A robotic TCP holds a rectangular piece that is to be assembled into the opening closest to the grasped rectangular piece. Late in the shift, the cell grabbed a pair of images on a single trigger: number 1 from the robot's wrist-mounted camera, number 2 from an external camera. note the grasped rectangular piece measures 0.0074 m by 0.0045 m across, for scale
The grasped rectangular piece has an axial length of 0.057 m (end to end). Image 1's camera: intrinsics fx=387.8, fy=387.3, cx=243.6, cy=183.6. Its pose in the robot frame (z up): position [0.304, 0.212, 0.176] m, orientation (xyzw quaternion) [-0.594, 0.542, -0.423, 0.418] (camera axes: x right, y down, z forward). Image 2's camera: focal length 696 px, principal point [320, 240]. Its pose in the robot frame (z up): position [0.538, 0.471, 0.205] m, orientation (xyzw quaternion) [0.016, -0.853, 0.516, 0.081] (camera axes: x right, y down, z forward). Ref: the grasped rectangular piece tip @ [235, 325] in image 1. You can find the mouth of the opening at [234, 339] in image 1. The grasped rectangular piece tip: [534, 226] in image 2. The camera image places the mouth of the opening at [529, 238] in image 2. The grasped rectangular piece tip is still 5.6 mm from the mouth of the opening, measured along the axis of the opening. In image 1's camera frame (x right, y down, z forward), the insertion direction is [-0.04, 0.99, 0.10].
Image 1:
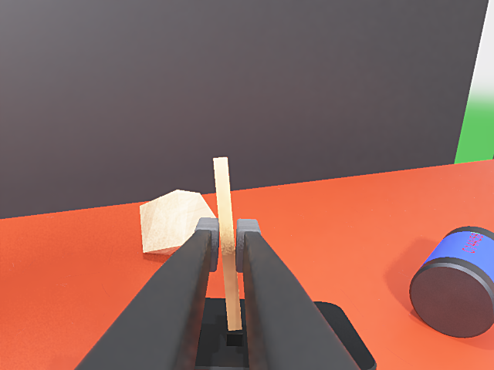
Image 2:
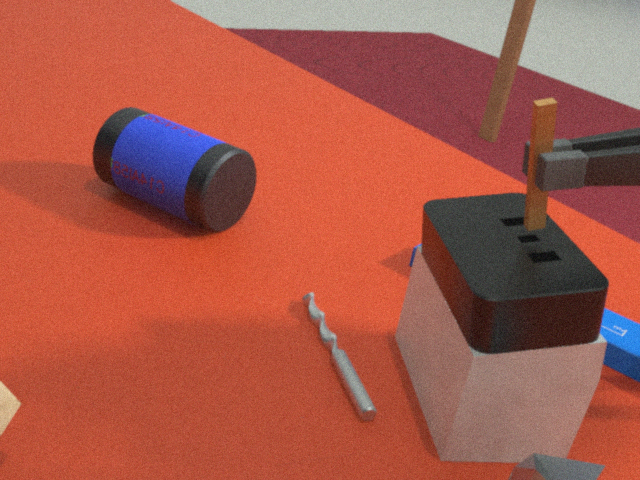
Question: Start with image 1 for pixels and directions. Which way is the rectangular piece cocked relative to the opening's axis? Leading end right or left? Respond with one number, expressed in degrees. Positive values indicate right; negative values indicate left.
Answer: 7
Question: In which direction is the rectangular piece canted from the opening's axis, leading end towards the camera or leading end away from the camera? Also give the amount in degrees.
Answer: towards, 5°
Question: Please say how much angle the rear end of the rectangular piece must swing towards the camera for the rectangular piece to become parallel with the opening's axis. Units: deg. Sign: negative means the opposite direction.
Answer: 5
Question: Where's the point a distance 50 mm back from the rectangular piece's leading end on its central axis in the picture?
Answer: [222, 178]
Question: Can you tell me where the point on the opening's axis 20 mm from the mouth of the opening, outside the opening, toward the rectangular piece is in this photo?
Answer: [237, 283]
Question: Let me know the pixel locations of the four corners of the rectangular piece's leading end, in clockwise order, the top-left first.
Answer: [228, 322], [241, 321], [241, 329], [228, 330]
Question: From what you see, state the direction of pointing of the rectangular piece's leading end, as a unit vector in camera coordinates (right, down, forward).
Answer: [0.09, 1.00, 0.01]
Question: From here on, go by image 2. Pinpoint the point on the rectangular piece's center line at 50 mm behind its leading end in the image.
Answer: [543, 118]
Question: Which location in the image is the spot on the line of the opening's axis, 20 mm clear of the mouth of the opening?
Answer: [534, 195]
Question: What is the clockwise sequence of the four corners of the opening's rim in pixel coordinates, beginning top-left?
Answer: [517, 236], [536, 234], [541, 240], [522, 242]
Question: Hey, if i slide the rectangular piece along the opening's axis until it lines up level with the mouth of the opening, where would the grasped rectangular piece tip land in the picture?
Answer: [532, 238]
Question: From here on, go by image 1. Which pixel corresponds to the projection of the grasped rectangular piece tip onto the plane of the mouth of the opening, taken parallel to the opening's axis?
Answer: [234, 341]
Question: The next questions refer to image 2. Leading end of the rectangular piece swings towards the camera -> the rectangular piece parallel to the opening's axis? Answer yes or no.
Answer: yes
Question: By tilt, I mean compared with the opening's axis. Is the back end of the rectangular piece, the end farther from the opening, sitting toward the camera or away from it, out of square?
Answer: Toward the camera
